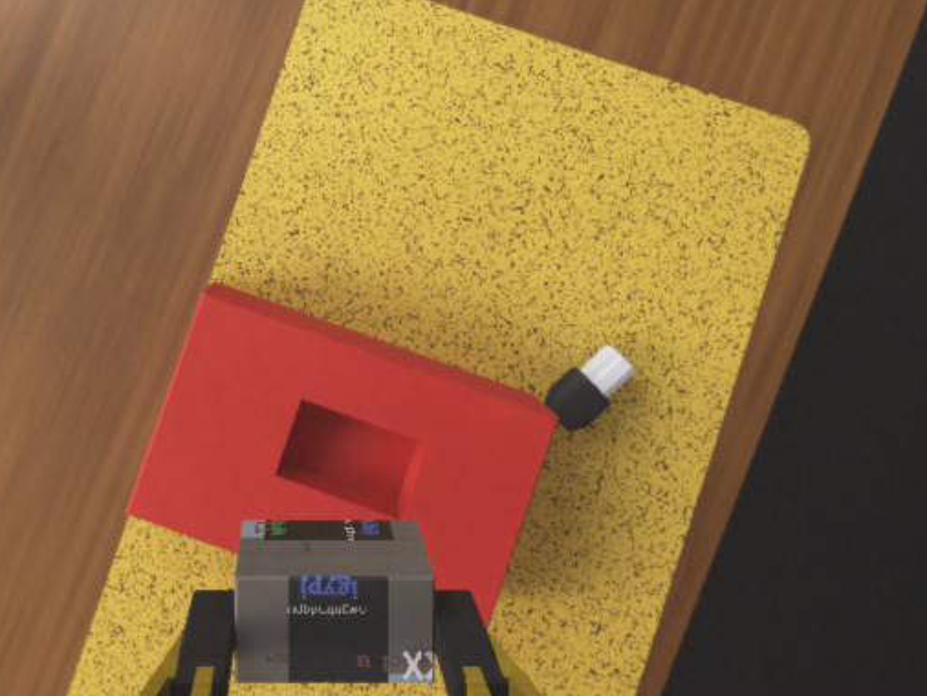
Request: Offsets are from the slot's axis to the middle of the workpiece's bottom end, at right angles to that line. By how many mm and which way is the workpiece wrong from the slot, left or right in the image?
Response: 9.0 mm left

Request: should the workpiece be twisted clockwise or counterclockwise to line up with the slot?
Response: clockwise

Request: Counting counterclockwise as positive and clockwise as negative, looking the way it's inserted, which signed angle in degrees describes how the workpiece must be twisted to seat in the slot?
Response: -19.2°

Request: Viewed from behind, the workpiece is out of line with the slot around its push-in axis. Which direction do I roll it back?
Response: Clockwise

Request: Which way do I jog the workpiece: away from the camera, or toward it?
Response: away

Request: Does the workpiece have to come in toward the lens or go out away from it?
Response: out

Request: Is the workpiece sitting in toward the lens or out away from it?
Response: in
